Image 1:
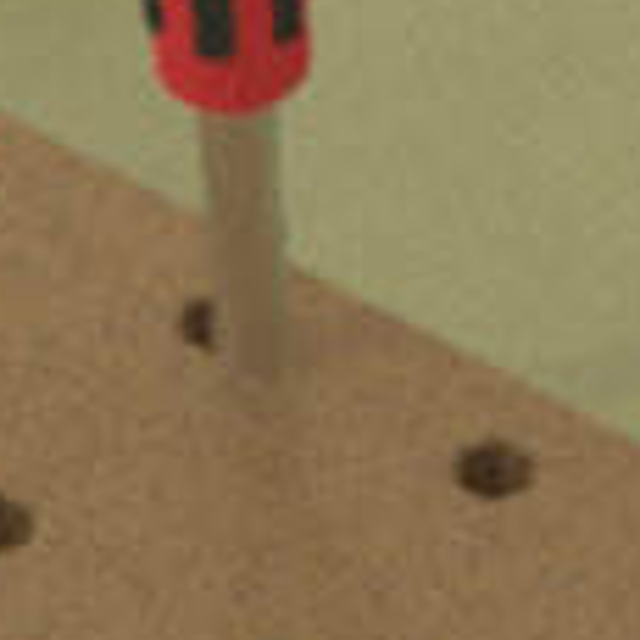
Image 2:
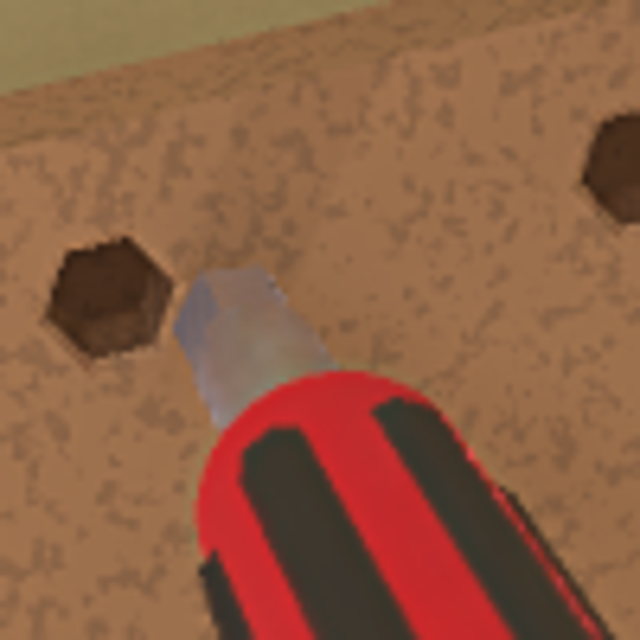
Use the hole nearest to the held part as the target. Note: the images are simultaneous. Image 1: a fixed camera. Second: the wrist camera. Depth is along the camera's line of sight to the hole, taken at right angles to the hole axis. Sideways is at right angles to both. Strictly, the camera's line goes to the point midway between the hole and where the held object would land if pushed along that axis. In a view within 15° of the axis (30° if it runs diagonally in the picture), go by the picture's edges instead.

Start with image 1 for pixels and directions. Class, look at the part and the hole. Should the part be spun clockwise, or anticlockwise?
anticlockwise
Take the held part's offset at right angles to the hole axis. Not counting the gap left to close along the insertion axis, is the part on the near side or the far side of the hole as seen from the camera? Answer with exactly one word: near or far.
near
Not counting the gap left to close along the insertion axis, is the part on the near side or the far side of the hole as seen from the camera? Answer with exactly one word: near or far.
near
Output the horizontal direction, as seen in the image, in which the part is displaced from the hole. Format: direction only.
right
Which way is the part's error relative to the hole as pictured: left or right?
Right
